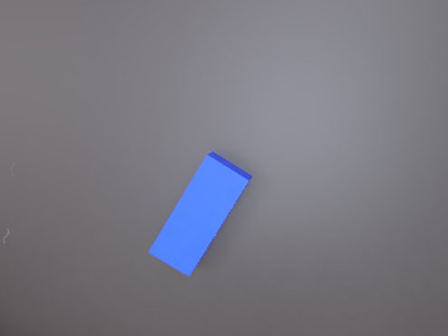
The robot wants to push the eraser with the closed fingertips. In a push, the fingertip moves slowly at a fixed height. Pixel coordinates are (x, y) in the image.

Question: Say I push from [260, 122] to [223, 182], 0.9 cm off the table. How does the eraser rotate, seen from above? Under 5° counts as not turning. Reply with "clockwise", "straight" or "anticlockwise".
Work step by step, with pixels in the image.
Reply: In the image, it goes mostly down.
The center of mass is at [201, 213].
The push's line passes through the center of mass.
Pushing down, through the center of mass, slides it with almost no turn.
Answer: straight
